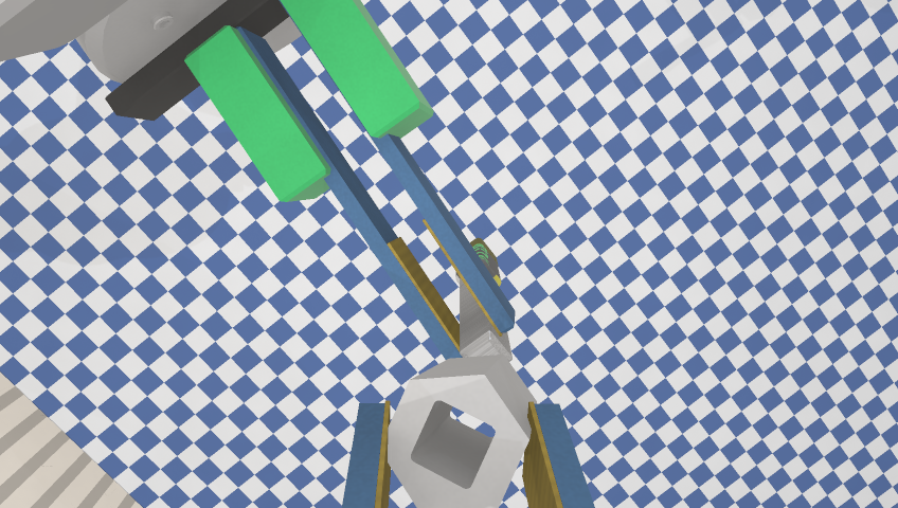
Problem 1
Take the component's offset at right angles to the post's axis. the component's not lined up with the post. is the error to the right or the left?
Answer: to the left
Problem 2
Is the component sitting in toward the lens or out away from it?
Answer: in
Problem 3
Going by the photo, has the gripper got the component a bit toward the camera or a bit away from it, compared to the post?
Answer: A bit toward the camera, 1 mm.
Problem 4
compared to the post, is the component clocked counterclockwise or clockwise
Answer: counterclockwise
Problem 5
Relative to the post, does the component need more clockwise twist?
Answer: Yes.
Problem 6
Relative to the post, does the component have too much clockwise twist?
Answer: No.
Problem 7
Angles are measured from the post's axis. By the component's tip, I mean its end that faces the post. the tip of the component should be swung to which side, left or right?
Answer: left
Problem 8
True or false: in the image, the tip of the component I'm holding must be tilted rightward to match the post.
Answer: False
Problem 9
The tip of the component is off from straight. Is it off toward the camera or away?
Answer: away
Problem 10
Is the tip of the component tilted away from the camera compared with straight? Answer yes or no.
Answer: yes
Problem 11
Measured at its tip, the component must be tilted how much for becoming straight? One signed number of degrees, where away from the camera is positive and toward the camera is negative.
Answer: -20°
